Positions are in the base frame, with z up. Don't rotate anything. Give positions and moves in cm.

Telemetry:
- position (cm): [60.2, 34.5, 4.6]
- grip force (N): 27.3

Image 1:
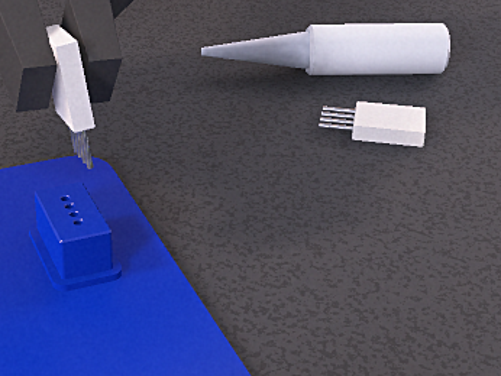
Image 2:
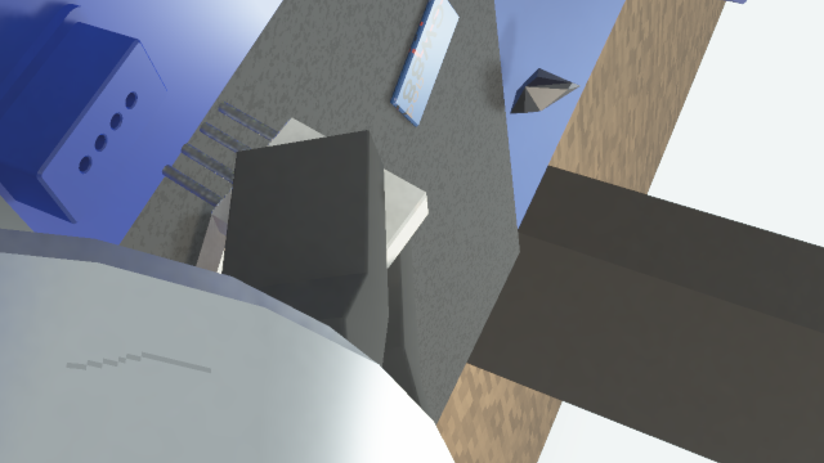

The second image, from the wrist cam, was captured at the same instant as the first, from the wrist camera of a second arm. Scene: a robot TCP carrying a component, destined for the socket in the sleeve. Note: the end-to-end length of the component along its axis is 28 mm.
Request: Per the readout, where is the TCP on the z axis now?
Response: 4.6 cm
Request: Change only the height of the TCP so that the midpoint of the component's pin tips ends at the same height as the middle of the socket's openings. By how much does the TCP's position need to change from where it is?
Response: [0.0, 0.0, -1.3]
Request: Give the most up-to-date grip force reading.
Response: 27.3 N
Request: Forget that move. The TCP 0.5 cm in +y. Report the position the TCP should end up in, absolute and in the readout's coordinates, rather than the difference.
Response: [60.2, 35.0, 4.6]
